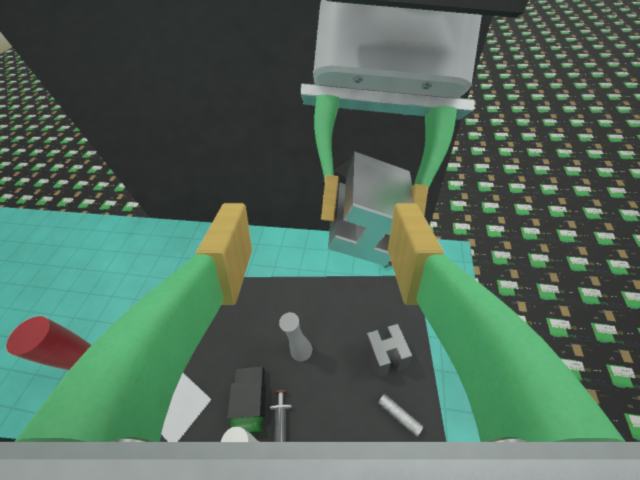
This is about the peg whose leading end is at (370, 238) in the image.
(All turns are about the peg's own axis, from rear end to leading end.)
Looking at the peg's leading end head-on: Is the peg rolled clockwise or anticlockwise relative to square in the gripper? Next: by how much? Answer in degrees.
clockwise, 16°
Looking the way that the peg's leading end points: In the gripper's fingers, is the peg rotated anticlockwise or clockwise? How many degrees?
anticlockwise, 16°
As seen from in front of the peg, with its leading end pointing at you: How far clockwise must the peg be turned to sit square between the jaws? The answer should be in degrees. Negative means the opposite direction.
-16
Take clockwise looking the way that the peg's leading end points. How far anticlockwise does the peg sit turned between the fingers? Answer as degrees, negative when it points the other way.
16
